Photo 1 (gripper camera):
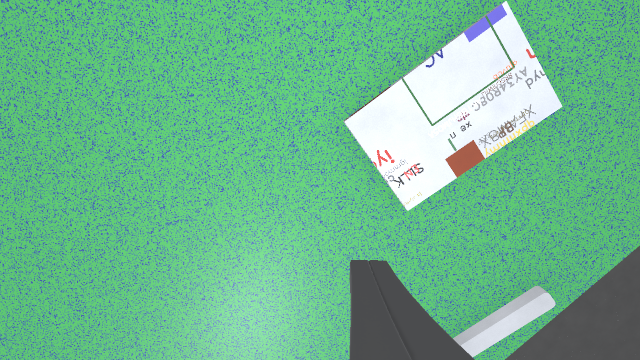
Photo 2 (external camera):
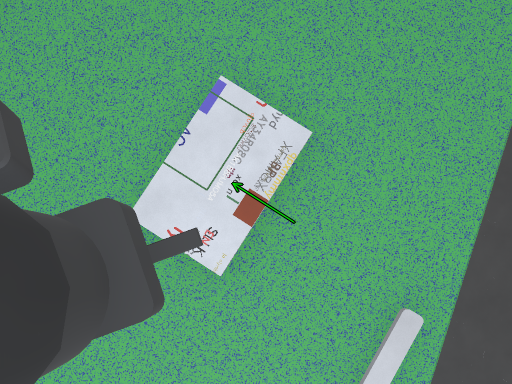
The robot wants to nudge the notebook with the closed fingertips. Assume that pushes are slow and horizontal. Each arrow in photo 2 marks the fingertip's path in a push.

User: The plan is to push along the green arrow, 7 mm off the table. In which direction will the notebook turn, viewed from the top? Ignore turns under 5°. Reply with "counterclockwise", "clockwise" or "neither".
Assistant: neither
